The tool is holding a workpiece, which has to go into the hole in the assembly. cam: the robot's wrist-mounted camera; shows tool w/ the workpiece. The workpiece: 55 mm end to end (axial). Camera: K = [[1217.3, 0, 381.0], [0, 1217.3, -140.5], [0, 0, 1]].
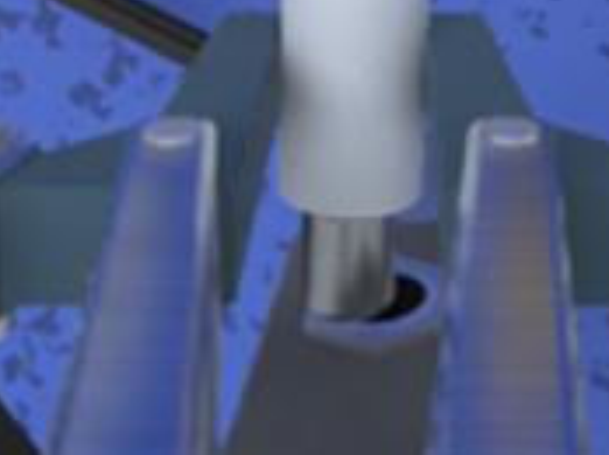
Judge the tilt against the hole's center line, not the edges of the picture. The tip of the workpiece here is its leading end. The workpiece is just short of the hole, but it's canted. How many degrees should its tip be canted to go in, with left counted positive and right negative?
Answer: -9.0°
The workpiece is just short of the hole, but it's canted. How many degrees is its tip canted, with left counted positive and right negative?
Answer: +9.0°
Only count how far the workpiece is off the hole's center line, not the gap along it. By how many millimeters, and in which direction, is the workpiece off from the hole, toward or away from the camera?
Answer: 6.5 mm toward the camera
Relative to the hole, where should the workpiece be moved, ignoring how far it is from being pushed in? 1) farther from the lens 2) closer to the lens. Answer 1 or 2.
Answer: 1
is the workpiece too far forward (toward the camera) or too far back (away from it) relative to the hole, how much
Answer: too far forward, 6.5 mm
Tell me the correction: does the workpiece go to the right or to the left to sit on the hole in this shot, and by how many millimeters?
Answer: To the right, 4.2 millimeters
